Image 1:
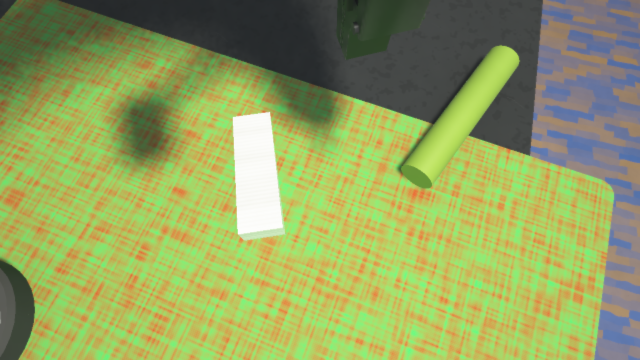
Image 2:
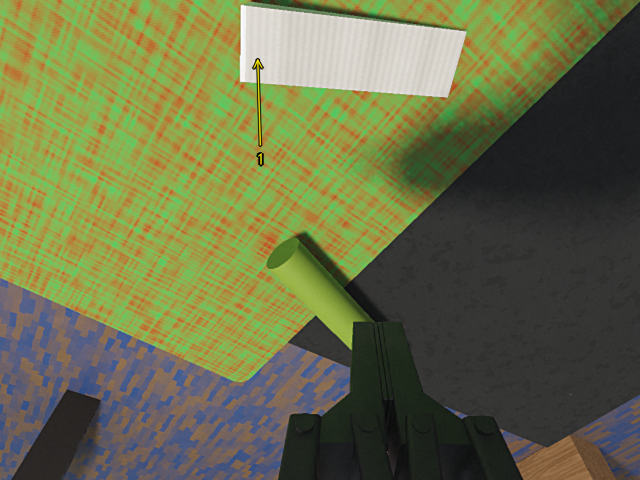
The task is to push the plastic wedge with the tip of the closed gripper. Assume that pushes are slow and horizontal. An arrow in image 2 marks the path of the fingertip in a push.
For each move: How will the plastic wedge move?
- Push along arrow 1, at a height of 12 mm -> It slides, and turns clockwise by about 20° (seen from above).
